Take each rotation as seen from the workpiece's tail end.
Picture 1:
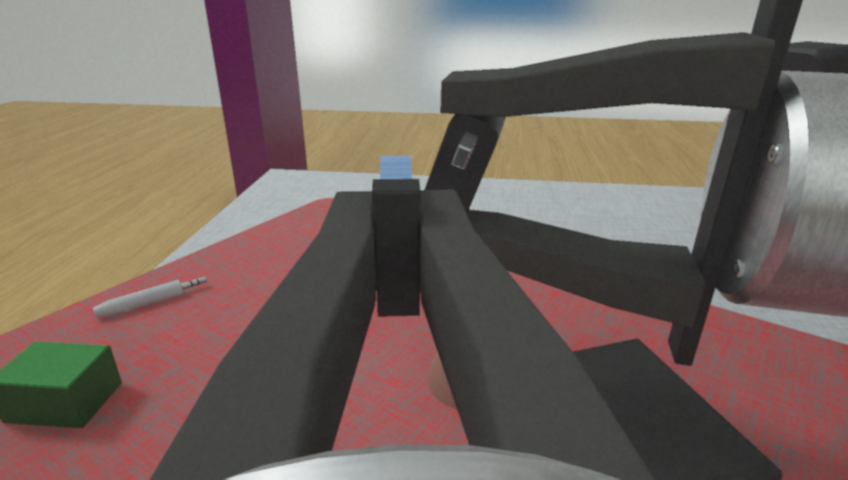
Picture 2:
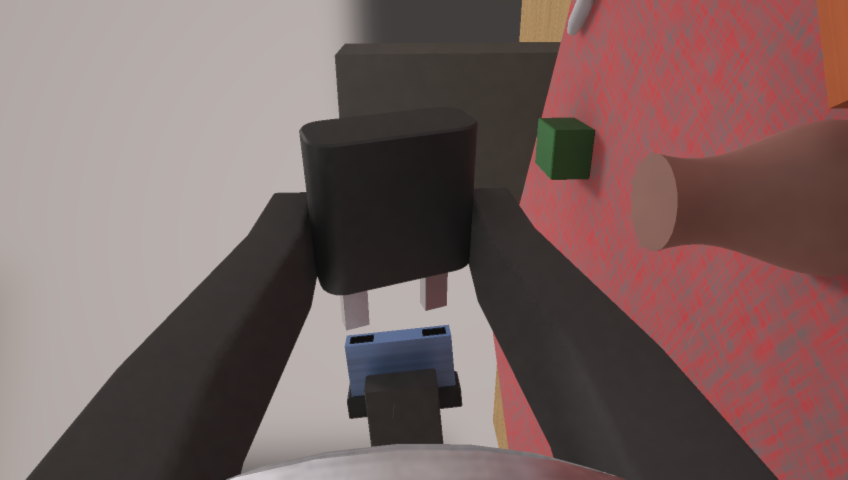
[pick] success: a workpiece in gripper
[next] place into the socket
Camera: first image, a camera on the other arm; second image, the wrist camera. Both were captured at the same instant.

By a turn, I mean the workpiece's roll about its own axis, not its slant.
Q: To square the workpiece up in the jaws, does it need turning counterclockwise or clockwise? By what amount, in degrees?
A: 18 degrees clockwise
